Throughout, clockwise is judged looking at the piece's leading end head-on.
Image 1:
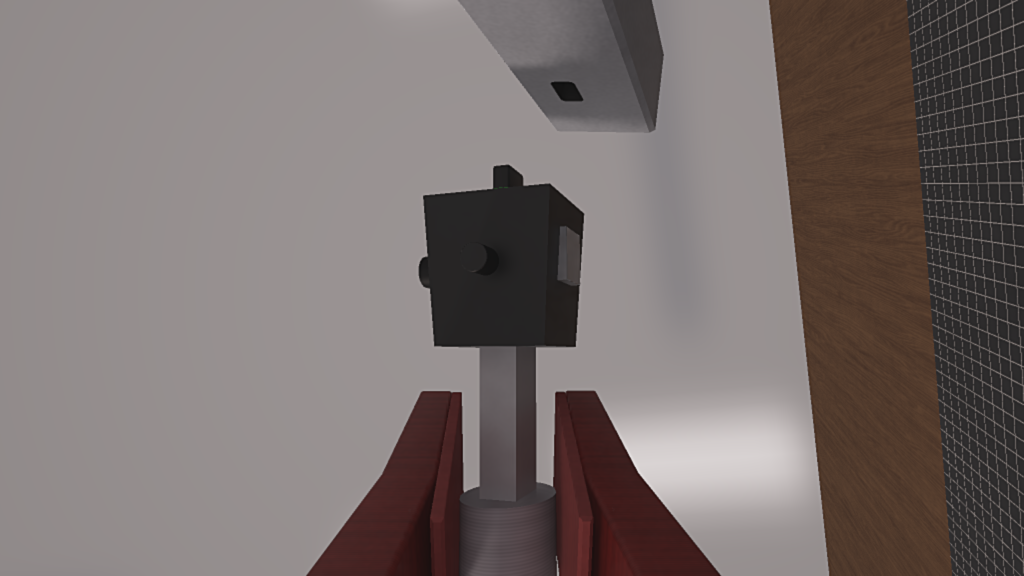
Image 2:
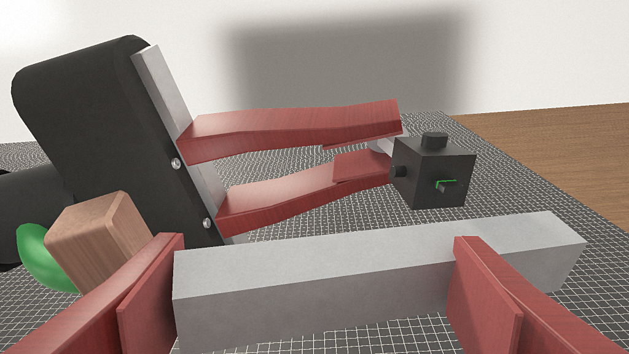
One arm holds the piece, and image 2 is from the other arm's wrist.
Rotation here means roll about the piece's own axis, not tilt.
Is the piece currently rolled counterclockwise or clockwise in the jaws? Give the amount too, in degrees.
21 degrees clockwise
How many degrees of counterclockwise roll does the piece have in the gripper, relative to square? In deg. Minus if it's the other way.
-21
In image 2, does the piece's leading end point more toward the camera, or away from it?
toward
